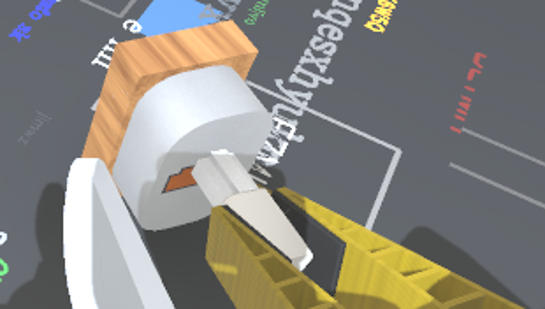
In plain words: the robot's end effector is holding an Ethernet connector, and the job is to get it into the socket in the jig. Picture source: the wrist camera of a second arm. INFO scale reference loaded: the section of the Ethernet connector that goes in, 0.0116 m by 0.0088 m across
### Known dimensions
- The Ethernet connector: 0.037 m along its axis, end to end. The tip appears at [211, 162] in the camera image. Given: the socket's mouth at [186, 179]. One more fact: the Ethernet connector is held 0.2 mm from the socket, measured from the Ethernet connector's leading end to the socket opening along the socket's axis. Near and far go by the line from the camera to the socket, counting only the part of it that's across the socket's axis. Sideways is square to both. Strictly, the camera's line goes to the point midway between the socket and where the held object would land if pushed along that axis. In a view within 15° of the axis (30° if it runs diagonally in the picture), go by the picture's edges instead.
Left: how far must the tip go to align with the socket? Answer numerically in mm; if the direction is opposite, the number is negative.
+9
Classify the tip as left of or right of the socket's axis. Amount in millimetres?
9 mm right
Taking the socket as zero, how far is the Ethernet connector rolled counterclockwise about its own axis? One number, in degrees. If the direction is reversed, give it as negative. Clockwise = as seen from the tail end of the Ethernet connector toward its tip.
-4
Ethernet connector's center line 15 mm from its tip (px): [239, 202]
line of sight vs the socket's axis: 64°
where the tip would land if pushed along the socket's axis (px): [210, 161]
